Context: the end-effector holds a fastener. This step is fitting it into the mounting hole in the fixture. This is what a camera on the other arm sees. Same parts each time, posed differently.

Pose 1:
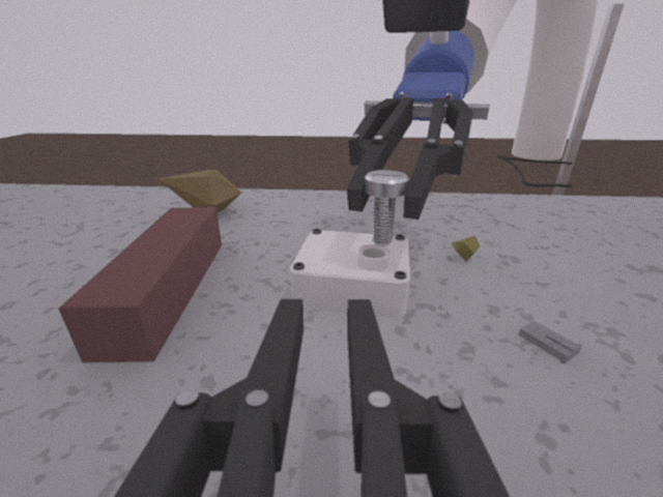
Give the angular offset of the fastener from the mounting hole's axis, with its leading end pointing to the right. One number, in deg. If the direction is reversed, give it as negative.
0
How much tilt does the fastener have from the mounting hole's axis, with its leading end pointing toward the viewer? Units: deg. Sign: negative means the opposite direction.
0
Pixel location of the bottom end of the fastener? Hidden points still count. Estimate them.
(382, 241)
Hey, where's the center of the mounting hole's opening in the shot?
(373, 251)

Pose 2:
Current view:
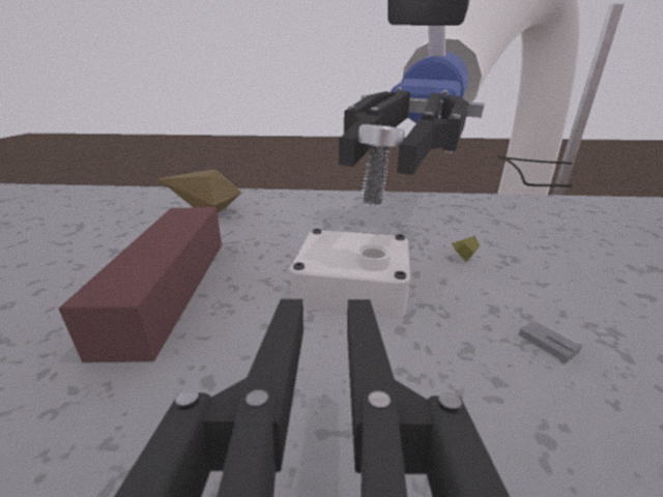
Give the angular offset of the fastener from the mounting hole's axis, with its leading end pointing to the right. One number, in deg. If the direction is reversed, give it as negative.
-5
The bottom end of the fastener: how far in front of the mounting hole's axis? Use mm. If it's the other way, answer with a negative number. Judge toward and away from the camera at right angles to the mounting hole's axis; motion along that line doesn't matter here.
+4.5
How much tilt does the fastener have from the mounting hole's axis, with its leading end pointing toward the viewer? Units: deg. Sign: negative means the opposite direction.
+10
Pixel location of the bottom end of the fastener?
(371, 204)
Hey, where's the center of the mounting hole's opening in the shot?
(373, 251)

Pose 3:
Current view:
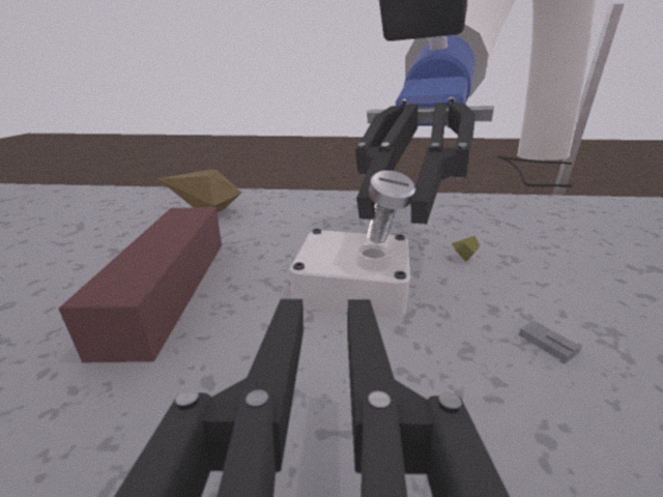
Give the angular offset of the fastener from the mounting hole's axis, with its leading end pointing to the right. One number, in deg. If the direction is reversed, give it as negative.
-10
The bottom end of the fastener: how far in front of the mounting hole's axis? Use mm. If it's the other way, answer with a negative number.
-4.4
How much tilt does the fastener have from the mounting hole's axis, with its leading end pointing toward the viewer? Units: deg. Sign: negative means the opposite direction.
-17
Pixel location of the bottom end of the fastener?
(376, 237)
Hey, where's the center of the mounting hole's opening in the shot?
(373, 251)

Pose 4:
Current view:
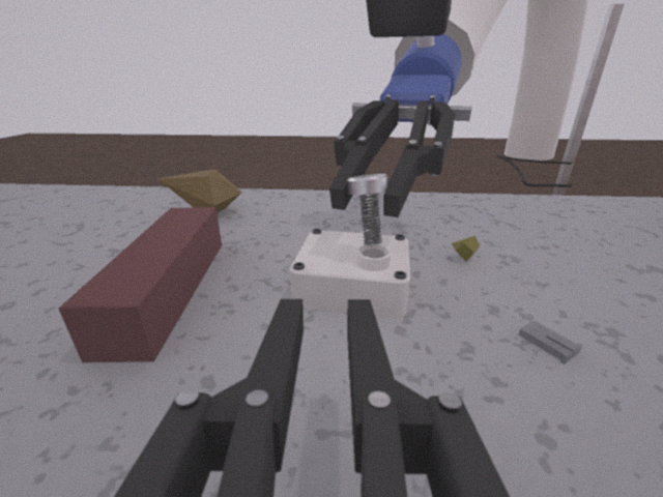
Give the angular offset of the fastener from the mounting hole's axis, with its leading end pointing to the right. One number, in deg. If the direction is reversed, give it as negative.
+8
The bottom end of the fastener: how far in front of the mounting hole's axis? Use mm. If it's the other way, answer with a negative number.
-2.2
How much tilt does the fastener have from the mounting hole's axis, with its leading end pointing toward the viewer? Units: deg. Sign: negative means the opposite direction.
+11
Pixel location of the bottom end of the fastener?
(372, 243)
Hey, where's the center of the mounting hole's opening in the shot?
(373, 251)

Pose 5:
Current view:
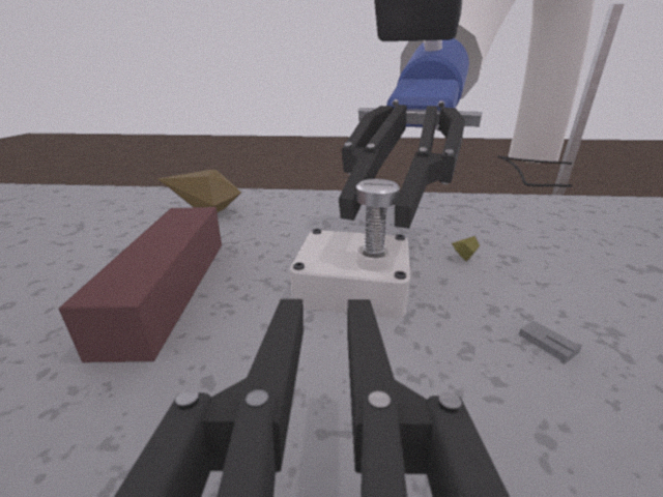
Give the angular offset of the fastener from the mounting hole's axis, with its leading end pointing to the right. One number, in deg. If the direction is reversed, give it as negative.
0
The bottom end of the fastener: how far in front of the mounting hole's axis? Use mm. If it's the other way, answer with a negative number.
0.0
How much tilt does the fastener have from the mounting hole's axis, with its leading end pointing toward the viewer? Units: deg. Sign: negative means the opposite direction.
0
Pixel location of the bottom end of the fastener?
(373, 249)
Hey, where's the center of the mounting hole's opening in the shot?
(373, 251)

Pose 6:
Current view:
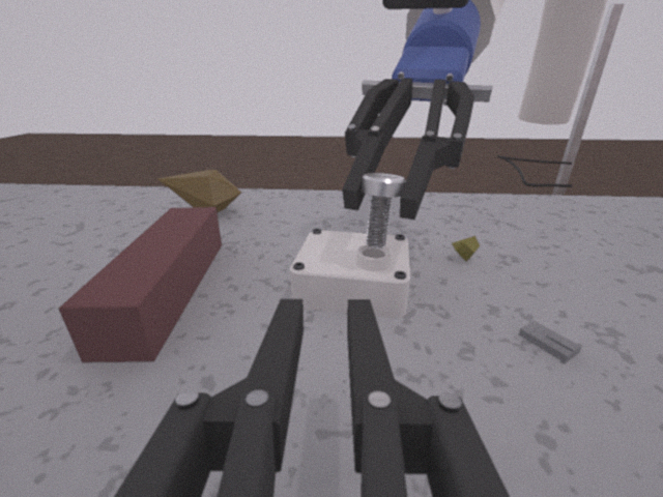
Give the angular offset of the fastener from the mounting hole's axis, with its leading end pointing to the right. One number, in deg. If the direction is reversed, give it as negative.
-3
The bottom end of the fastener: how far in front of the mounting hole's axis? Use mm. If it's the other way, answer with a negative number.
+2.8
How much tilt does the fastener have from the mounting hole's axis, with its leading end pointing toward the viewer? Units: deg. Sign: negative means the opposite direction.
+7
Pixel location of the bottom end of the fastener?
(375, 245)
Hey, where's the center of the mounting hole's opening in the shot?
(373, 251)

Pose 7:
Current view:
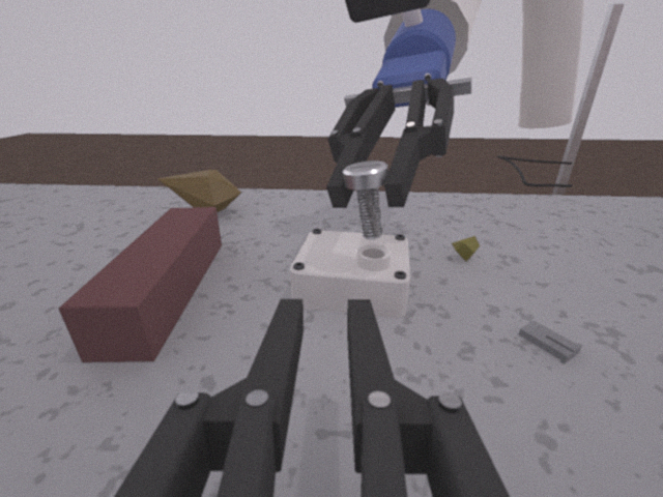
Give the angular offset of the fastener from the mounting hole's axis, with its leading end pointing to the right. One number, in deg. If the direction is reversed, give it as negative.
+9
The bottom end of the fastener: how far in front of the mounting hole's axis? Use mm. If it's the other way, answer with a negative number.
+4.4
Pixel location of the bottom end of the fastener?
(372, 235)
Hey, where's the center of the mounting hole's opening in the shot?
(373, 251)

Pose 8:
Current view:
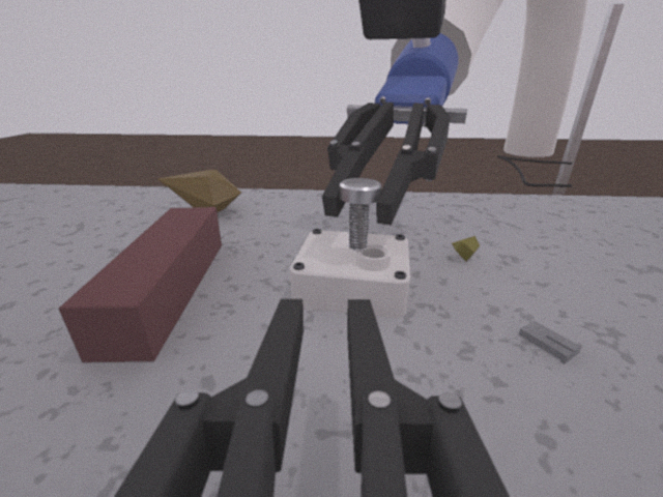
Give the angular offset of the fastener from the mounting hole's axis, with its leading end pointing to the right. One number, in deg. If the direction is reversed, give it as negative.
0
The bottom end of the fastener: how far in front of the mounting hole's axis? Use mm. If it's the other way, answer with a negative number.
-3.4
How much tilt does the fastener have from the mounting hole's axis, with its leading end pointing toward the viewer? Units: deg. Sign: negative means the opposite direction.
+2
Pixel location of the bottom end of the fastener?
(357, 247)
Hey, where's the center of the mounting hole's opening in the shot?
(373, 251)
